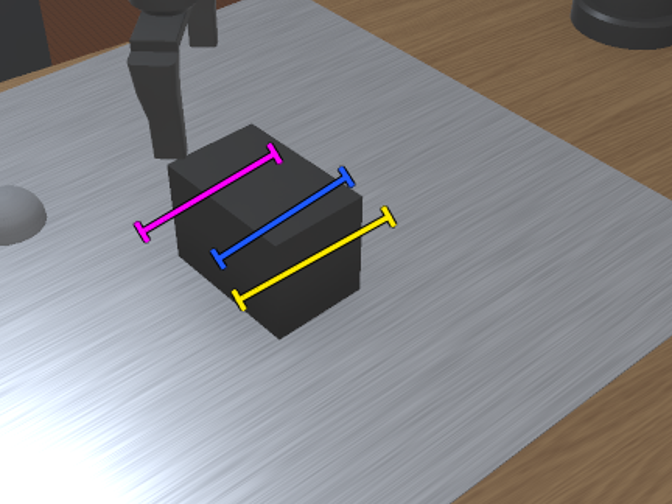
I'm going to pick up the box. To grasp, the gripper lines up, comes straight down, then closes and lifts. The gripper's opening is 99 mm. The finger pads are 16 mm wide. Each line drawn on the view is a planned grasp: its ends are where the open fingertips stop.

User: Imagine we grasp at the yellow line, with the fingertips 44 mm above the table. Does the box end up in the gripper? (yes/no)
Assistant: yes
